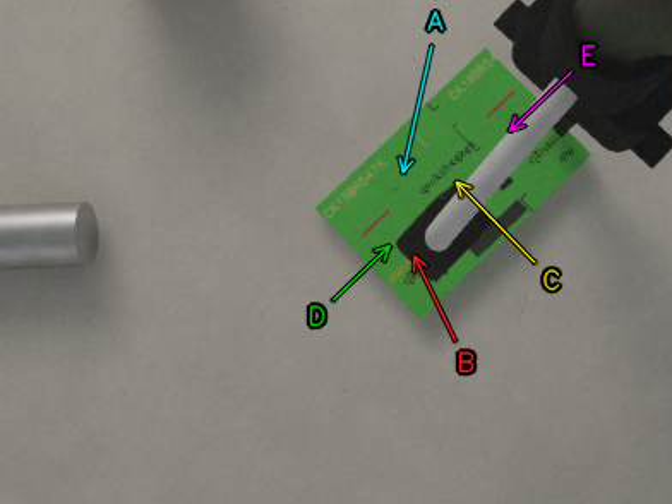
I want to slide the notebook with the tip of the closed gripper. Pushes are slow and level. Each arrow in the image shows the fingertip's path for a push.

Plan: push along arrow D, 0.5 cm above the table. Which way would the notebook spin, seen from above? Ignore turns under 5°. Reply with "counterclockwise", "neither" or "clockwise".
neither
